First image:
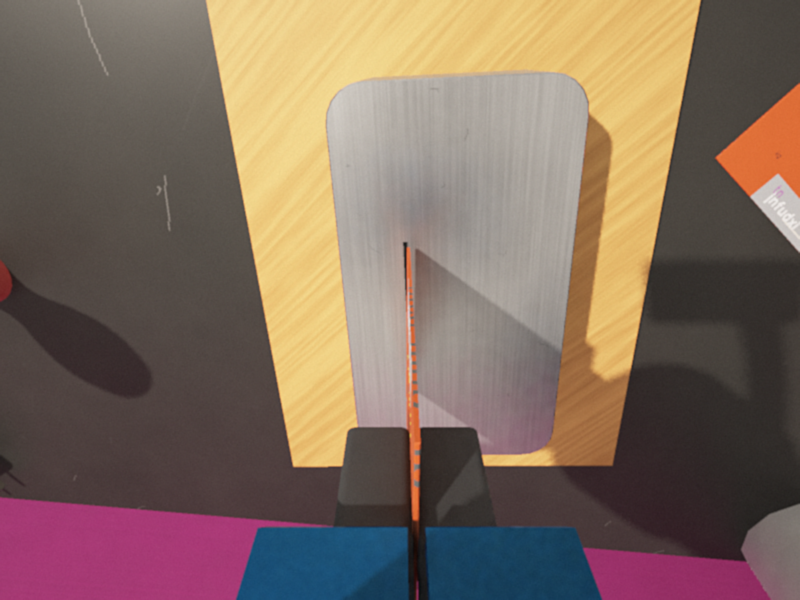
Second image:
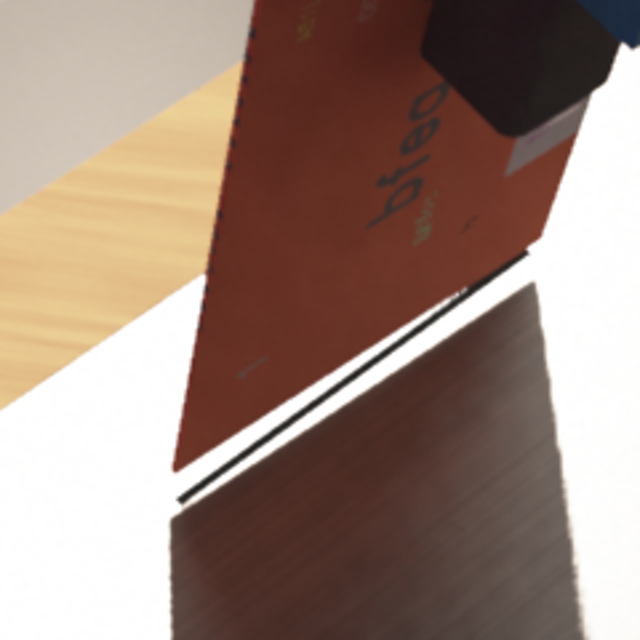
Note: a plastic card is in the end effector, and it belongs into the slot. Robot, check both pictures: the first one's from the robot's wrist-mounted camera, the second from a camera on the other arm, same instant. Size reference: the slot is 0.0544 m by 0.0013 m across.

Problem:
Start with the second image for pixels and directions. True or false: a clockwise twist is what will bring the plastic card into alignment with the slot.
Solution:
False
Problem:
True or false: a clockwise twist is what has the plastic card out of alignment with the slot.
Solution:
True
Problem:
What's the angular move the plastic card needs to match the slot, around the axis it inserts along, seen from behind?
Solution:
3 degrees counterclockwise
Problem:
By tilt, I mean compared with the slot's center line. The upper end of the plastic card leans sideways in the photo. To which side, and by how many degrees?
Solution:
Right, 2°
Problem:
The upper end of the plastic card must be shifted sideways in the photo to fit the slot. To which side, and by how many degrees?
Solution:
Left, 2°
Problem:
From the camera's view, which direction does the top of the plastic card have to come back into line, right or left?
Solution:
Left
